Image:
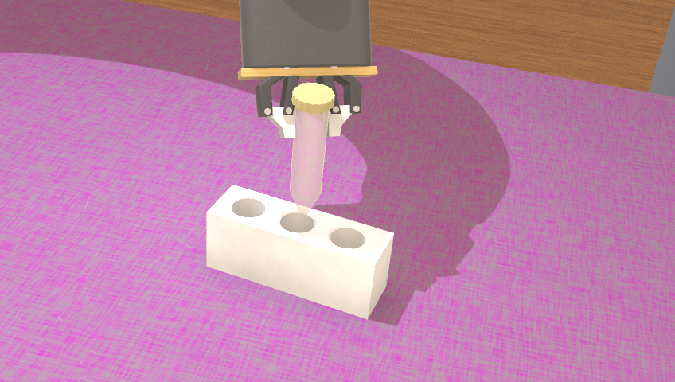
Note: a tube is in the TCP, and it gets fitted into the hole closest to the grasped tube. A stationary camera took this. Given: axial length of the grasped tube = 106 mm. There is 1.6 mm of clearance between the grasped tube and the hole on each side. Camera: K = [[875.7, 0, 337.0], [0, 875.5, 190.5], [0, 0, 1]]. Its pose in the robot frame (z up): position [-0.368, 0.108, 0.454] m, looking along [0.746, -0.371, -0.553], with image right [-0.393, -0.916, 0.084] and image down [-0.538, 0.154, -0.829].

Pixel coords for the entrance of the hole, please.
[297, 221]

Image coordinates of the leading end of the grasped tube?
[303, 212]

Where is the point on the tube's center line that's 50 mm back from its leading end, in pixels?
[308, 159]

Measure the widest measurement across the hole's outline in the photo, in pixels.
35 px

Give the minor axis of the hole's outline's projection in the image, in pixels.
20 px

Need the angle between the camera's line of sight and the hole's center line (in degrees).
54.2 degrees

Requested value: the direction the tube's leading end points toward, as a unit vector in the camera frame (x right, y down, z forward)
[-0.09, 0.79, 0.60]

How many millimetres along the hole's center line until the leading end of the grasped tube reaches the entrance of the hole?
11 mm

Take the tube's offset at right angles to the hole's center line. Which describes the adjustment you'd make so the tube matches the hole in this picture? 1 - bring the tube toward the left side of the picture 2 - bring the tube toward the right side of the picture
1

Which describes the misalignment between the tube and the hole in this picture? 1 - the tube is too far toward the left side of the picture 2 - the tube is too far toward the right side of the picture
2

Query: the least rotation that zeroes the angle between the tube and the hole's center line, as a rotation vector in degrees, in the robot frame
[1, 3, 0]

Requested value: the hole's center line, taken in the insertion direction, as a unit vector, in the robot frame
[0.00, 0.00, -1.00]

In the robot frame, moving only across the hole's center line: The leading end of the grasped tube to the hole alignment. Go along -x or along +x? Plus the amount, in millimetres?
+x, 4 mm

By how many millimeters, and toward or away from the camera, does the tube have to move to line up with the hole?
3 mm away from the camera.

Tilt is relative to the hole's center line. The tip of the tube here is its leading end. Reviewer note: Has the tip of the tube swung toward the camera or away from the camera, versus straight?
The tip has swung 3.5° away from the camera.
